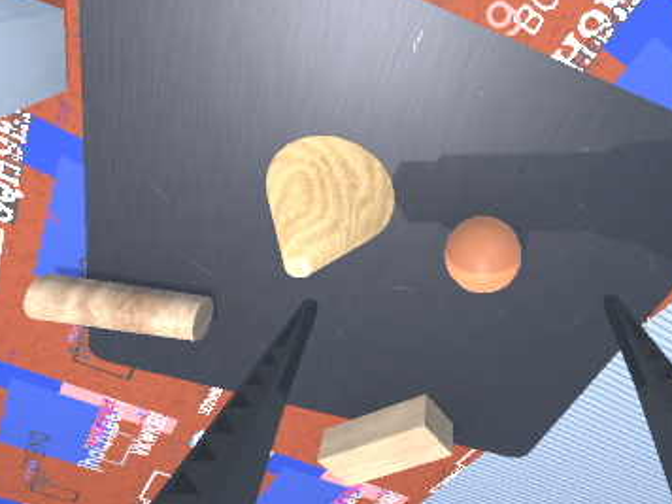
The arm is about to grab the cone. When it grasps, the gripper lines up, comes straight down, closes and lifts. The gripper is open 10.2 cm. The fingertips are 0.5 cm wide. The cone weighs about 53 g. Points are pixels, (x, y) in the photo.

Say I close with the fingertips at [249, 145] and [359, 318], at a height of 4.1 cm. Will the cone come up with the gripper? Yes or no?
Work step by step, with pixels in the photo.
Way in: clear.
The fingers overlap it by 2.1 cm from their tips.
Width at the pads: 2.8 cm
Once gripped, the pads press on it about 25° from head-on.
Weight: about 53 g
Center of mass: [322, 213], 0.1 cm horizontally from the middle of where it's gripped
The pads can hold that.
Answer: Yes
